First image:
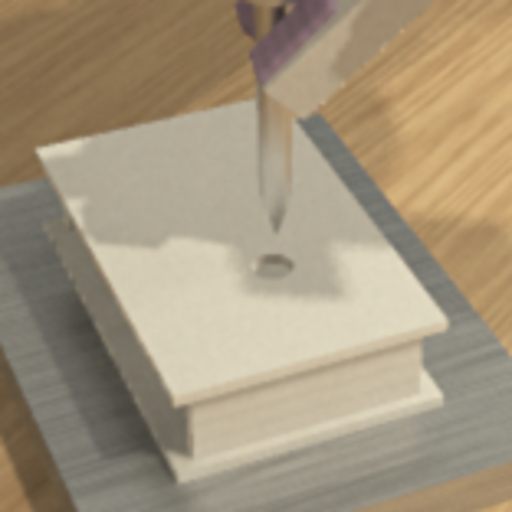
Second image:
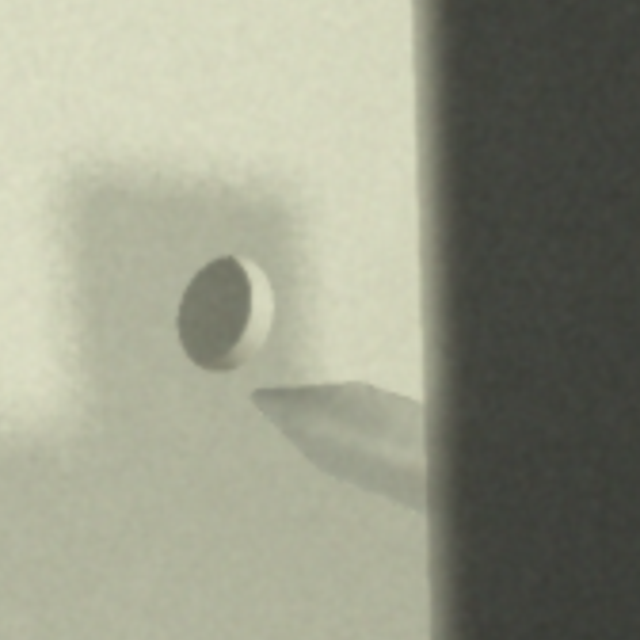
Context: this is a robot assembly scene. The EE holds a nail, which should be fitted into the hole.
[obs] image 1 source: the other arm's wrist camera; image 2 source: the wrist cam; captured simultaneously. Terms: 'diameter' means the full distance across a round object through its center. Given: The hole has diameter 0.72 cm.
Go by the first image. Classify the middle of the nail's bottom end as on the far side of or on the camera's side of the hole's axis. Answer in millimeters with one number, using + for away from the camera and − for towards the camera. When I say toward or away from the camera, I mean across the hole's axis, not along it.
+4
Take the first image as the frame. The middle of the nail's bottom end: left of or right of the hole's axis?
Right
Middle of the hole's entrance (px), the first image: (272, 266)
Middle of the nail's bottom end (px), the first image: (276, 231)
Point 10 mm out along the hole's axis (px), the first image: (271, 220)
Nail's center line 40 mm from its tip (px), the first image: (273, 33)
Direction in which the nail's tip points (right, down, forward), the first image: [-0.01, 0.79, 0.61]
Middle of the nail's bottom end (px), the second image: (256, 396)
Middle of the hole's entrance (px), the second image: (226, 314)
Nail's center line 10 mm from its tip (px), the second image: (361, 435)
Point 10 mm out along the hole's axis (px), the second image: (328, 349)
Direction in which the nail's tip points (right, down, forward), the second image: [-0.67, -0.25, 0.70]
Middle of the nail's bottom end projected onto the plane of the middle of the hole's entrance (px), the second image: (211, 379)
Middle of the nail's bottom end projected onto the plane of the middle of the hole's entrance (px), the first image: (276, 252)
